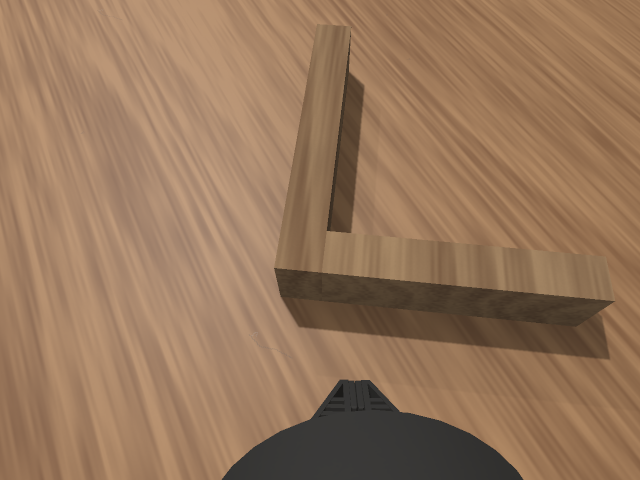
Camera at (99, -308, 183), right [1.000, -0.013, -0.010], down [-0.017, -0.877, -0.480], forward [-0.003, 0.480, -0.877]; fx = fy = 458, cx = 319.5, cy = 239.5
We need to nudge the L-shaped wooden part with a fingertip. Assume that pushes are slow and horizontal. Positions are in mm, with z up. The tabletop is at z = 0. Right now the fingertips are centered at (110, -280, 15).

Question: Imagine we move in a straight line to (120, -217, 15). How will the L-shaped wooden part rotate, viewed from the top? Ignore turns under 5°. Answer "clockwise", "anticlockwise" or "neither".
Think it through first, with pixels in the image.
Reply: The push goes from (354, 401) to (369, 242).
In the image, it goes mostly up.
The center of mass is at (371, 199).
The push's line passes through the center of mass.
Pushing up, through the center of mass, slides it with almost no turn.
Answer: neither

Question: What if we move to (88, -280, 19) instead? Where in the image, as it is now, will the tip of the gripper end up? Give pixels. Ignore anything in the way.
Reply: (291, 400)

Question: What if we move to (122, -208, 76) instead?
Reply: (391, 124)

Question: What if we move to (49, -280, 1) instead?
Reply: (190, 410)

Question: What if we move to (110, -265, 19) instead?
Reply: (352, 354)
